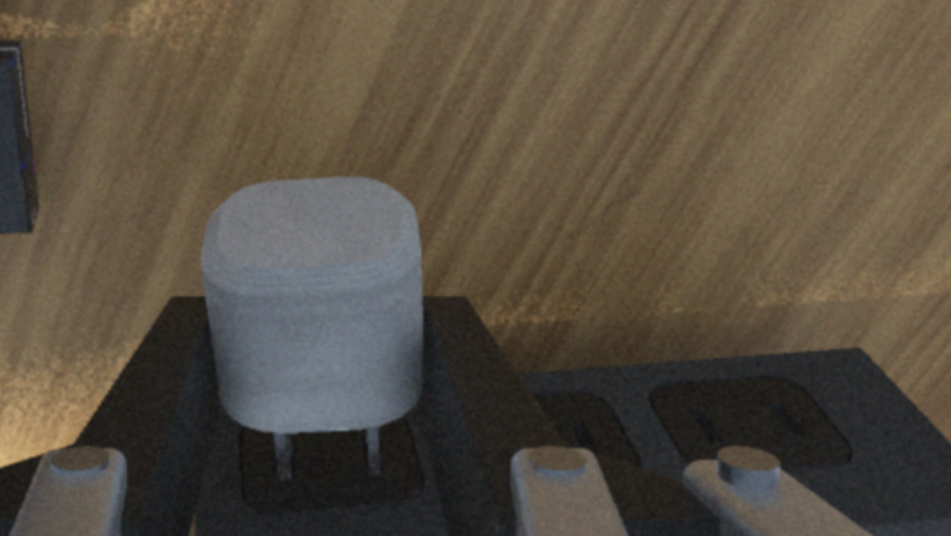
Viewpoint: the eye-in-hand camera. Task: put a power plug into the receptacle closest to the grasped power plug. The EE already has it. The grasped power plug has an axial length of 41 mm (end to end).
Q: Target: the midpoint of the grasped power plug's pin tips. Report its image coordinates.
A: [329, 463]

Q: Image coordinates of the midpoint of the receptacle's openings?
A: [329, 457]

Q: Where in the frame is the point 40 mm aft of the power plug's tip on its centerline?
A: [309, 227]

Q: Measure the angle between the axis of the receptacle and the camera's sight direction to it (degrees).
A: 46.9°

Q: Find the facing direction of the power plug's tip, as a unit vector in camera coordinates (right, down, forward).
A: [0.07, 0.87, 0.48]

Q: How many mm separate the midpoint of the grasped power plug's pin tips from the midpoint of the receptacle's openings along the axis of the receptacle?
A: 0.6 mm

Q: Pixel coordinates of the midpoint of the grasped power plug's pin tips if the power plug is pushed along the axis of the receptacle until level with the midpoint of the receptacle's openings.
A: [329, 466]

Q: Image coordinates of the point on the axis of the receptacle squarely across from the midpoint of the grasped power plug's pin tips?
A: [329, 454]

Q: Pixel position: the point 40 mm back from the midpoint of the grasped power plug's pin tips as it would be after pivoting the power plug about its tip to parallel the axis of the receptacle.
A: [329, 222]

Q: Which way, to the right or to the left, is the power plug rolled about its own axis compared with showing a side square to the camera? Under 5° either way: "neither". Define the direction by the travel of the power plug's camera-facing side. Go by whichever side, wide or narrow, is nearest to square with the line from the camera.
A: neither

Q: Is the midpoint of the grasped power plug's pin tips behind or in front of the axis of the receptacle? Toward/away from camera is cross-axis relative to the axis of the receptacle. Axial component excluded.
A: In front

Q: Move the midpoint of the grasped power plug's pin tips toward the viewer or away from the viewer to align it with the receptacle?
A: Away

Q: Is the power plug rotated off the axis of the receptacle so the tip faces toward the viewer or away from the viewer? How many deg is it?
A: Away, 1.3°

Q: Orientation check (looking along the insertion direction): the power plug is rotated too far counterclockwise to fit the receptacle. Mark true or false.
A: False

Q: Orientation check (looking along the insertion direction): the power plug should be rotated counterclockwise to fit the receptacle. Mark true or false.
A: True

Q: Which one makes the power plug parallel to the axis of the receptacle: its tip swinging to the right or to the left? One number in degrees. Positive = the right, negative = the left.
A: -3.6

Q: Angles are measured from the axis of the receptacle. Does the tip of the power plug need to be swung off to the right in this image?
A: No.
